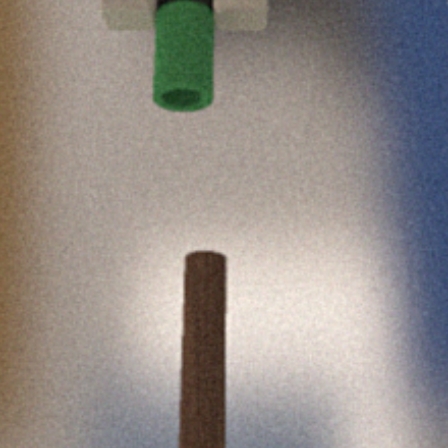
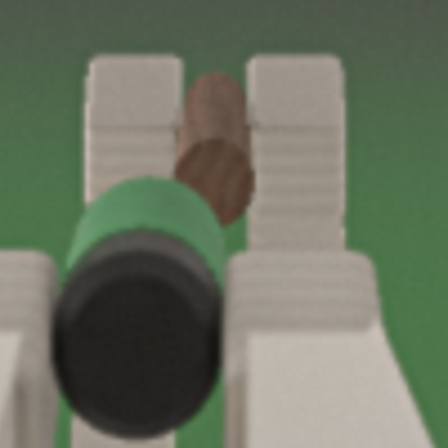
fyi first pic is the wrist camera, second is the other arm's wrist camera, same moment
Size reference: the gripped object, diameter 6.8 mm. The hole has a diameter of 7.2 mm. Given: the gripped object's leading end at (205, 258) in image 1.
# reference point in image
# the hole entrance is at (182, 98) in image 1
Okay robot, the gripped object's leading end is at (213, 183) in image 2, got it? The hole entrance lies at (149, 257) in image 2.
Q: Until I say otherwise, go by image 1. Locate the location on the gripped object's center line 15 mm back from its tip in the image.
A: (203, 353)

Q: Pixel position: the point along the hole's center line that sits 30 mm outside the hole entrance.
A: (177, 269)

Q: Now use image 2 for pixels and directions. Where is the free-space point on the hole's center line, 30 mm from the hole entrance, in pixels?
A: (160, 173)

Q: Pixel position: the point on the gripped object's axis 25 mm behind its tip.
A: (214, 146)

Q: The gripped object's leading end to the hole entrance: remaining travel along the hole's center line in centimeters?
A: 2.84 cm

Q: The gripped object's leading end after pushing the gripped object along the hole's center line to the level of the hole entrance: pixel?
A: (212, 264)

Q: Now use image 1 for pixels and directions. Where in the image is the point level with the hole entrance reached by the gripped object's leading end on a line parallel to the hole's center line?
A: (208, 97)

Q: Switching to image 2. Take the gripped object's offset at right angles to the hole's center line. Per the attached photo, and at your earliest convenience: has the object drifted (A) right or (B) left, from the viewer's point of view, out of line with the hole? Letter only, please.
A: A

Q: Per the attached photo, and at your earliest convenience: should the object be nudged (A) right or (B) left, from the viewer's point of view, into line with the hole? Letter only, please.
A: B

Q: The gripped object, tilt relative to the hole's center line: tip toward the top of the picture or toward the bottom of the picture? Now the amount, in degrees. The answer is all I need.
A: 3 degrees up

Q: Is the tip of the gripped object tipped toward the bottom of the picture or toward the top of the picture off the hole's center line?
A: up

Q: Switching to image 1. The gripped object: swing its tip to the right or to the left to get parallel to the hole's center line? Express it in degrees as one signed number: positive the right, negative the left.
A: 0
